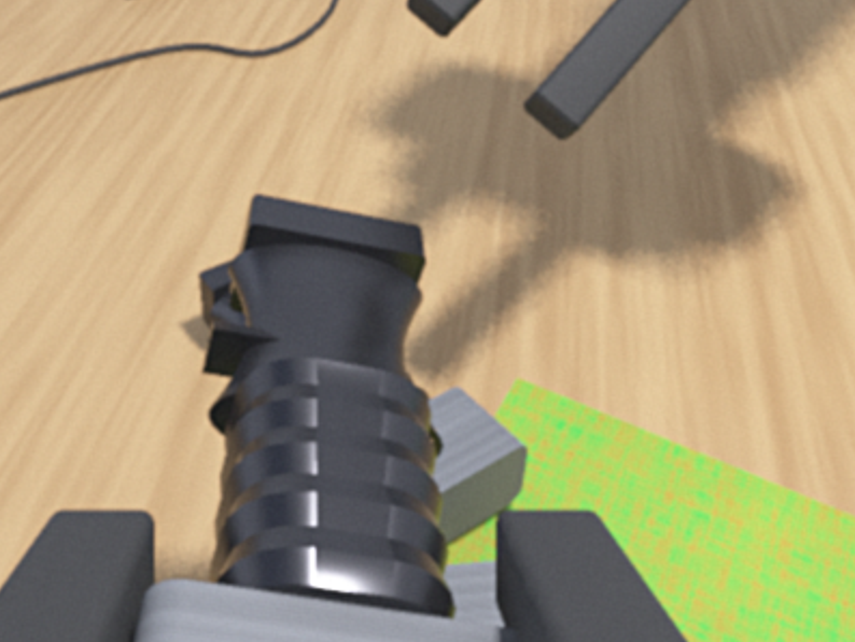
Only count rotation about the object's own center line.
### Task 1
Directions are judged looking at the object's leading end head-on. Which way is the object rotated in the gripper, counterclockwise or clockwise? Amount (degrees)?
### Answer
Counterclockwise, 13 degrees
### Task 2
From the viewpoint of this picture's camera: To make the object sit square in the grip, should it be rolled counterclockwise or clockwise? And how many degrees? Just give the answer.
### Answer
Counterclockwise, 13 degrees
